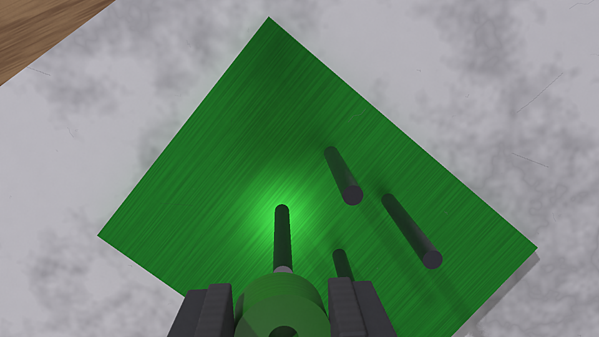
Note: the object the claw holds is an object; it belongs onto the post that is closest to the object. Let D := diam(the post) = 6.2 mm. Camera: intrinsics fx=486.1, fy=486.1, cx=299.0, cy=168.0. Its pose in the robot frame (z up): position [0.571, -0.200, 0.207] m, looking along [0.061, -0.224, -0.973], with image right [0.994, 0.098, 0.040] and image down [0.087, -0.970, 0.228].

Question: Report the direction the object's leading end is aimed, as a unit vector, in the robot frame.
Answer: [-0.08, -0.02, -1.00]

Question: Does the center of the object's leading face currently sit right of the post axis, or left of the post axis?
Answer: Left

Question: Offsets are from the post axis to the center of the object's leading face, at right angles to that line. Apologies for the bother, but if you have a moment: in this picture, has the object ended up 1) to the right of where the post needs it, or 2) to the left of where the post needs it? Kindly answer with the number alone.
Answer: 2

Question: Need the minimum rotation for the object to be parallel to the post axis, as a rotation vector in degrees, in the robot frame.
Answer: [1, -5, 0]

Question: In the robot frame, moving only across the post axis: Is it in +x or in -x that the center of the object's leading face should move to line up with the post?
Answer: +x

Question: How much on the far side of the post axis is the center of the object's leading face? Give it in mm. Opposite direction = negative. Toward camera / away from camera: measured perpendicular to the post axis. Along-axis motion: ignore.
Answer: 0.1

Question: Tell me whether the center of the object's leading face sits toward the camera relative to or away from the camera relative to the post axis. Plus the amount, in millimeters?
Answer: Away, 0.1 mm

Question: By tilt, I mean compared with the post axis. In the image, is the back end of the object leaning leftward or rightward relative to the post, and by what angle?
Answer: Rightward, 5°

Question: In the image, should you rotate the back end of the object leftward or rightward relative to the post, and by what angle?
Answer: Leftward, 5°

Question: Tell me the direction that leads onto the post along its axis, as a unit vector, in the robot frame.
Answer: [0.00, 0.00, -1.00]

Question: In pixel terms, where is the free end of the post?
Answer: x=282, y=275

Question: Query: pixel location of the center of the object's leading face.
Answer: x=279, y=313

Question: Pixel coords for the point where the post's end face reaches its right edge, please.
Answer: x=293, y=275

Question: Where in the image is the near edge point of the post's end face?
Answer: x=282, y=265

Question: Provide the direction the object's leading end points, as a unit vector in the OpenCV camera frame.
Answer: [-0.12, -0.22, 0.97]

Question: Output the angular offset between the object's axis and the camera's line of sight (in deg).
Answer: 29°

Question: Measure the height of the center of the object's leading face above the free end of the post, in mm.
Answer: 21.9 mm

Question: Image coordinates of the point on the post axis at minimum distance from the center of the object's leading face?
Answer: x=283, y=312

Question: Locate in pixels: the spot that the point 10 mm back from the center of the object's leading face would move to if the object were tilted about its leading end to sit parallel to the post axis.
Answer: x=279, y=334

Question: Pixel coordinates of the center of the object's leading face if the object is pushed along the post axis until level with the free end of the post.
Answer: x=279, y=275

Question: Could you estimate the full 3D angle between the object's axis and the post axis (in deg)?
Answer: 5°
